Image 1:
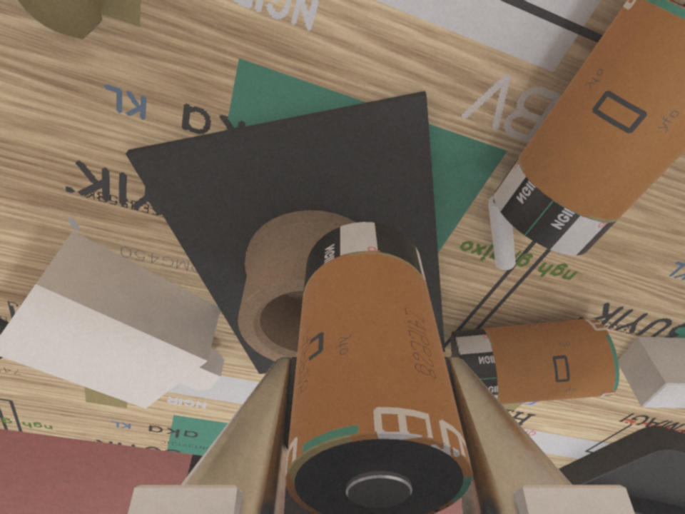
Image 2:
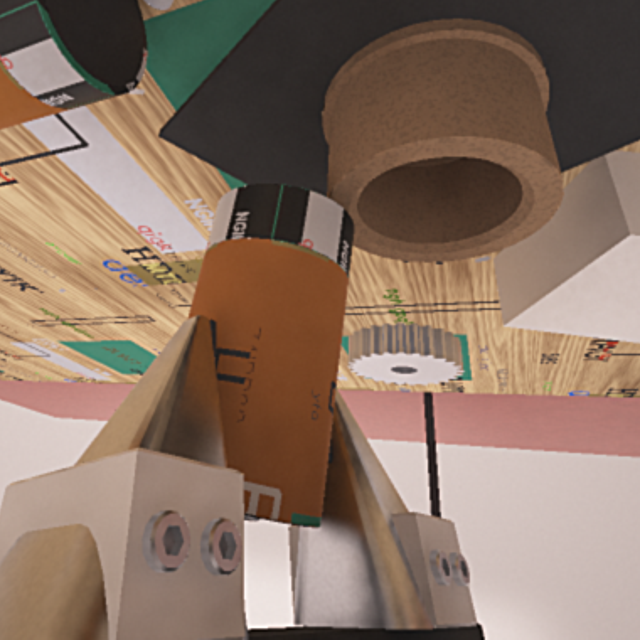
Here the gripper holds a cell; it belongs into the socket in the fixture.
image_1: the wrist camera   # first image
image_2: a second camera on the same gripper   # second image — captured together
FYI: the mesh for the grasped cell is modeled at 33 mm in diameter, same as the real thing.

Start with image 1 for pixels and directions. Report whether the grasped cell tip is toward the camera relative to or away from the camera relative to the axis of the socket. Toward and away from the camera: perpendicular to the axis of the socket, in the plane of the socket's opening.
toward
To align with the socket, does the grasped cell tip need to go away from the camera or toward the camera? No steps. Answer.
away
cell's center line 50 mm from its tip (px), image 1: [374, 428]
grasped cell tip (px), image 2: [284, 221]
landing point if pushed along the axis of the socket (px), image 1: [363, 265]
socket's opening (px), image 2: [436, 212]
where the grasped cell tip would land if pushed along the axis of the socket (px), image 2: [284, 215]
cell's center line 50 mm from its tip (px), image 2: [242, 443]
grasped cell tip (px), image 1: [363, 269]
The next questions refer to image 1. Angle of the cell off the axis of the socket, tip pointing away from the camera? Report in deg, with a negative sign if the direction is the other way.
6.1
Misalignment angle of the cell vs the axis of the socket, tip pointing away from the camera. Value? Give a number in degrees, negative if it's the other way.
6.1
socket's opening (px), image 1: [310, 328]
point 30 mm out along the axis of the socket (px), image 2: [448, 342]
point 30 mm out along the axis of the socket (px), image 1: [305, 412]
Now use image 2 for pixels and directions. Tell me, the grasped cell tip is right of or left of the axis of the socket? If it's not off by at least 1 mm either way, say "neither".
left
